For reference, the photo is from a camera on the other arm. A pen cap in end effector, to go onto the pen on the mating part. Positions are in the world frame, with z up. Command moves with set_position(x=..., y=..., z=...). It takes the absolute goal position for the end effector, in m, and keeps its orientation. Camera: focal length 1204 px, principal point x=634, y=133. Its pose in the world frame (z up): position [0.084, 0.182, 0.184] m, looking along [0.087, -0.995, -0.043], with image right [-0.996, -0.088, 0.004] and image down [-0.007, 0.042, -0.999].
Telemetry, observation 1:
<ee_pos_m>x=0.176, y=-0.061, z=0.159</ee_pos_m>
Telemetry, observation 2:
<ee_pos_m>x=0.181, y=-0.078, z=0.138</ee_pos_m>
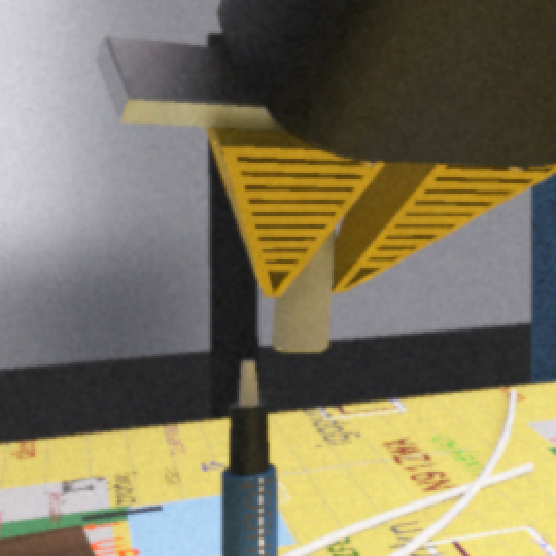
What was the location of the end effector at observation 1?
x=0.176, y=-0.061, z=0.159

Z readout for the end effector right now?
0.138
